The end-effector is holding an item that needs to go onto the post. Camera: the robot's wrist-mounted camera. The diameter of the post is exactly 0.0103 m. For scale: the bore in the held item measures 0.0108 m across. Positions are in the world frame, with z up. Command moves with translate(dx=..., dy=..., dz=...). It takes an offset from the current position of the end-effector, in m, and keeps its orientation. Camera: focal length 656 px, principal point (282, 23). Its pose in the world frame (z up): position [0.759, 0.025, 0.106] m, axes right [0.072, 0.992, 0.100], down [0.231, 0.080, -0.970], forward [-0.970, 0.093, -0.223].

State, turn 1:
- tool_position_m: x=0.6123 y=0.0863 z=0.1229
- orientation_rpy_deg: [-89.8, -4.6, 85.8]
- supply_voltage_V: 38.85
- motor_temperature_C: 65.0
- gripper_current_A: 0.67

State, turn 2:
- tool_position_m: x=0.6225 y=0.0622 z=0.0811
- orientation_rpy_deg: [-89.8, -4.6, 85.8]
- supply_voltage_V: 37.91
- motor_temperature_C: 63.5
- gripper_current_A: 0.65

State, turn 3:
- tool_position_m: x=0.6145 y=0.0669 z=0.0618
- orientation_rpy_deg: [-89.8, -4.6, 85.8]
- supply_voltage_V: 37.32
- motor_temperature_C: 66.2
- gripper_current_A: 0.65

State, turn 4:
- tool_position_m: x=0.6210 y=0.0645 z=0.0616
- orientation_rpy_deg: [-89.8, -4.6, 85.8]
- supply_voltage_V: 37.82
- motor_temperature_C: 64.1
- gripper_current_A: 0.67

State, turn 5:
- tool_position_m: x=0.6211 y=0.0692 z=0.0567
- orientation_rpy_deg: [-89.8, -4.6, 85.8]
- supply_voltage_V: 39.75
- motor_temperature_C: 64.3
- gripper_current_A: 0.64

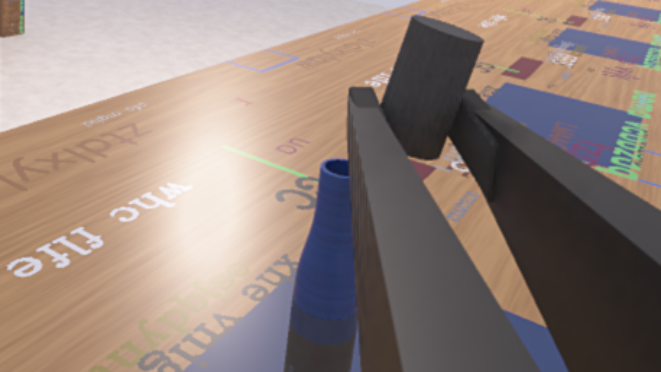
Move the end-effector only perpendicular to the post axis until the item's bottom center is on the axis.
translate(dx=0.0000, dy=-0.0130, dz=0.0000)
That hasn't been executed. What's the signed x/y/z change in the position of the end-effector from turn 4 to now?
x=0.0001 y=0.0047 z=-0.0049
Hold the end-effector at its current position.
translate(dx=0.0000, dy=0.0000, dz=0.0000)
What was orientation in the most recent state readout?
[-89.8, -4.6, 85.8]
